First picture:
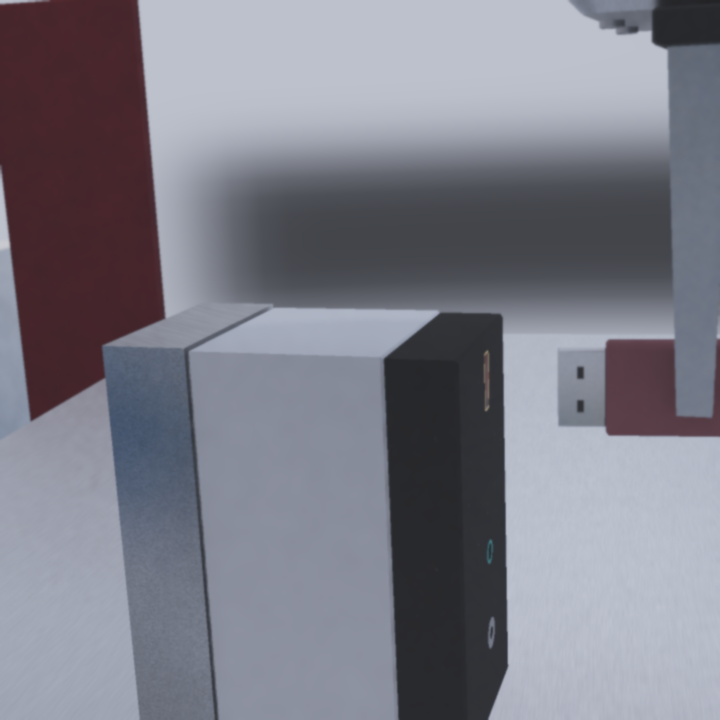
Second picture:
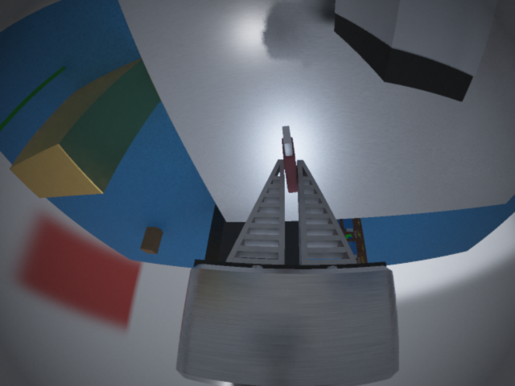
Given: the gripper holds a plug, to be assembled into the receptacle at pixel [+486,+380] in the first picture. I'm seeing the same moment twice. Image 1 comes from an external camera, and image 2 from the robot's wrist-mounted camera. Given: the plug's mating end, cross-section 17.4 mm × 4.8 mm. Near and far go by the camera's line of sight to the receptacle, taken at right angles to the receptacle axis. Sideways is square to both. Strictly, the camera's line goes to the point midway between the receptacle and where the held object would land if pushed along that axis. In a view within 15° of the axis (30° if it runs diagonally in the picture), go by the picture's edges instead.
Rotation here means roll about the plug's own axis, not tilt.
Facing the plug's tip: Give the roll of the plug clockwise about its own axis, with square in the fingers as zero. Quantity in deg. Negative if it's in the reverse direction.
-3
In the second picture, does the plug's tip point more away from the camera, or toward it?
toward
